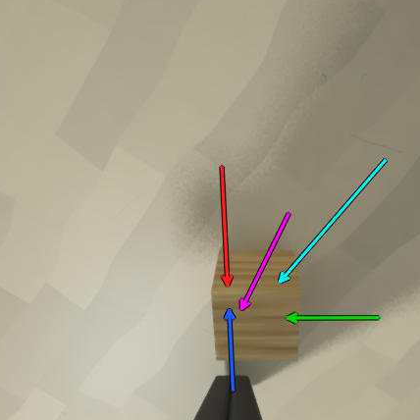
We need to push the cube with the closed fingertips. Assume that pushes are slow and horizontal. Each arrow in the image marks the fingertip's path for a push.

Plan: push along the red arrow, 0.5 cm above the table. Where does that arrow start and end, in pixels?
From (221, 167) to (227, 284)

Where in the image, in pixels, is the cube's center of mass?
(256, 302)

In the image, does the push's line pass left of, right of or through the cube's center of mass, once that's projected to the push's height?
Left of it

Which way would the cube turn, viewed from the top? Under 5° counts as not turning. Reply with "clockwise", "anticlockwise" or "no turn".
anticlockwise
